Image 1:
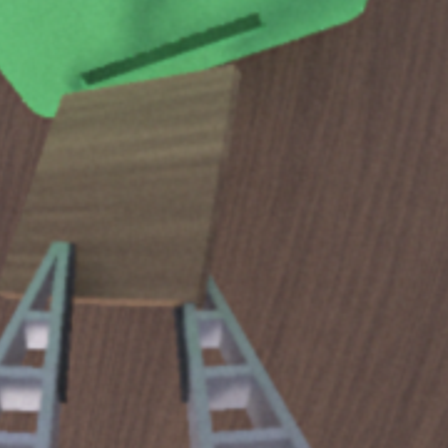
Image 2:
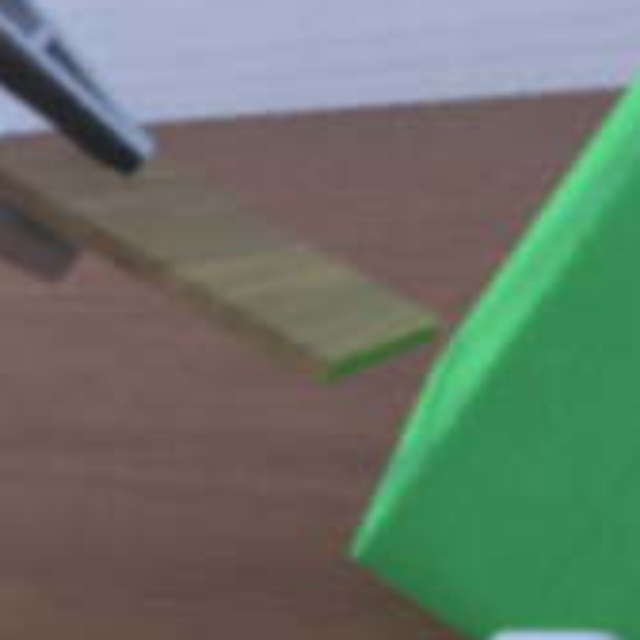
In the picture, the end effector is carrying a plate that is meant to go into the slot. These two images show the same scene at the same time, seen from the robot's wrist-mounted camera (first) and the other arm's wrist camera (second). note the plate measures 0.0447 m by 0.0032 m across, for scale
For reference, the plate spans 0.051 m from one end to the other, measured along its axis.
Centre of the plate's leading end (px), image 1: (145, 84)
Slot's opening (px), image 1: (167, 53)
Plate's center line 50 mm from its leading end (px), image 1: (91, 295)
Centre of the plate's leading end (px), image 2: (388, 350)
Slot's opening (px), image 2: (437, 389)
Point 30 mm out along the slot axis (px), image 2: (232, 249)
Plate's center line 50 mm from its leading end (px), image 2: (60, 163)
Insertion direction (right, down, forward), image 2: [0.82, 0.57, 0.05]
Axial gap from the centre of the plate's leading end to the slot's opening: 7.4 mm
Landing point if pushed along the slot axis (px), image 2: (437, 384)
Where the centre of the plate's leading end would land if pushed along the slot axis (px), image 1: (148, 63)

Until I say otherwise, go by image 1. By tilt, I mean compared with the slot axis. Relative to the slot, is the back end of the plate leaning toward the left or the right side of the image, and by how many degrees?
Toward the left side, 6 degrees

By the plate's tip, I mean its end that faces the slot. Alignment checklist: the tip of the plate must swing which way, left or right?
left

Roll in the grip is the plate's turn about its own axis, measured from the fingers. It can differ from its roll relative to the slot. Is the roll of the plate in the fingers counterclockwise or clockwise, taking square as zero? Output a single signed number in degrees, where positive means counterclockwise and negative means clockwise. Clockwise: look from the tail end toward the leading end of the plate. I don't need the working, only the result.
30

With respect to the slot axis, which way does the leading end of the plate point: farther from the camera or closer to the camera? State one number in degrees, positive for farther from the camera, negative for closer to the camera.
-13

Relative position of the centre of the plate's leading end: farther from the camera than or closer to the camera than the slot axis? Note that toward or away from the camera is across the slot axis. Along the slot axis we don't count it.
Farther

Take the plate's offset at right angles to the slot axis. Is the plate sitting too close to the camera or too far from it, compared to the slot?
Too far

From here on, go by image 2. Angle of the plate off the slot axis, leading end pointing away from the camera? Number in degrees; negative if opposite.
-13

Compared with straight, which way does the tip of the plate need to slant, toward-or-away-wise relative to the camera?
Away from the camera

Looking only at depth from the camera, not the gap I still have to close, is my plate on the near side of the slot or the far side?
It's on the far side.

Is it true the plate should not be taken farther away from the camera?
Yes

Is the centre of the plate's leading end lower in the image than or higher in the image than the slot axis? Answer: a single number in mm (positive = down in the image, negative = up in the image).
-0.6
